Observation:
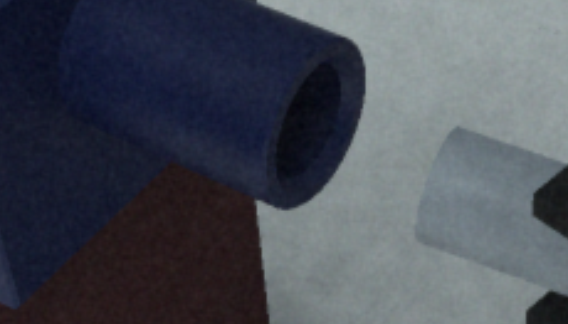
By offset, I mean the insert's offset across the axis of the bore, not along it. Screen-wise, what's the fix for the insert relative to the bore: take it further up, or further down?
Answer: Take it further up on the screen.
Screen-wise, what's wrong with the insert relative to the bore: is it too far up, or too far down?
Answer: It's too far down on the screen.
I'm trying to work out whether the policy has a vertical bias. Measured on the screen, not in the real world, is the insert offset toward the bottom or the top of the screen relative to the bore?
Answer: Bottom
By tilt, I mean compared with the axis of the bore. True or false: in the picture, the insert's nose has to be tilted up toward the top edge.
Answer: True
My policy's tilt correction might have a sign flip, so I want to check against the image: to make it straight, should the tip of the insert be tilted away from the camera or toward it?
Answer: The tip should be tilted away from the camera.
